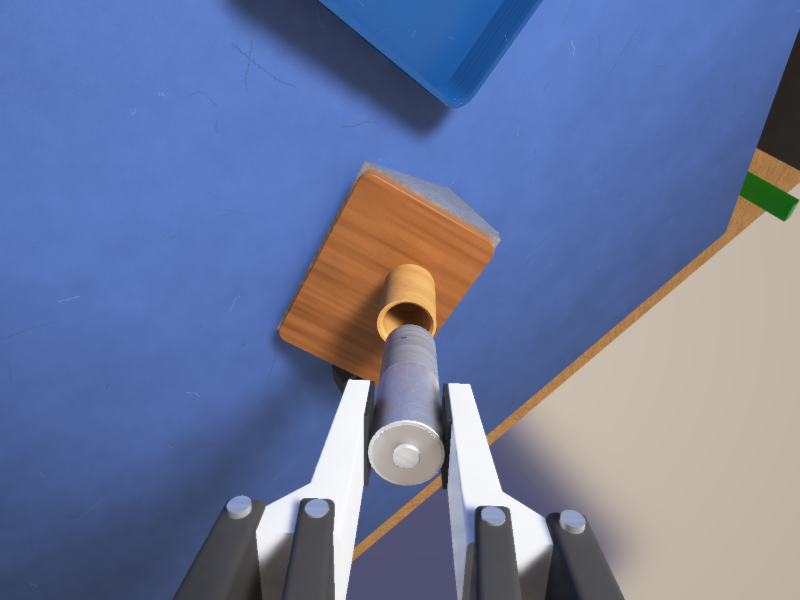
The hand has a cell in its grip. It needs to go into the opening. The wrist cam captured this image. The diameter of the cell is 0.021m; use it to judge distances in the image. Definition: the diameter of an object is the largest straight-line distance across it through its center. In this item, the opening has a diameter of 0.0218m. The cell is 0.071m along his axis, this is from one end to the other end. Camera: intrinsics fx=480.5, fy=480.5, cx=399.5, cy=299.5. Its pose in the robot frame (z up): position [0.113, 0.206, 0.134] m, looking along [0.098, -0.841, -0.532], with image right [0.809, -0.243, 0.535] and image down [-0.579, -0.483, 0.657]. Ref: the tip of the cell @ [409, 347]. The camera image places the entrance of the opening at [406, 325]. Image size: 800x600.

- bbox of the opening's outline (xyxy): [382, 304, 430, 345]
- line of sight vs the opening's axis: 31 degrees
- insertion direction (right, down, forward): [0.05, -0.47, 0.88]
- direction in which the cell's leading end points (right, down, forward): [0.03, -0.32, 0.95]

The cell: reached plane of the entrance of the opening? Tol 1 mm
no
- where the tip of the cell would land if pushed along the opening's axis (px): [411, 319]
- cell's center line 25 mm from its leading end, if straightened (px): [407, 386]

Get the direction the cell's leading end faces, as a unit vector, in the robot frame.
[0.31, -0.65, -0.70]

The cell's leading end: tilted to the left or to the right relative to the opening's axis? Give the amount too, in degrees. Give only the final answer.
0 degrees

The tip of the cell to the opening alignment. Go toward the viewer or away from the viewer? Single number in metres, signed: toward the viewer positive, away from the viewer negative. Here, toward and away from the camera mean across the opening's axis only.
-0.003

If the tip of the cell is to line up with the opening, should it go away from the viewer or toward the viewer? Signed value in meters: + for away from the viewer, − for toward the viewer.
0.003

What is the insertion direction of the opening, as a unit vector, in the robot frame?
[0.40, -0.52, -0.75]

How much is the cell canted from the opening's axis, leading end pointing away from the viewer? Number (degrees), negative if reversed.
10
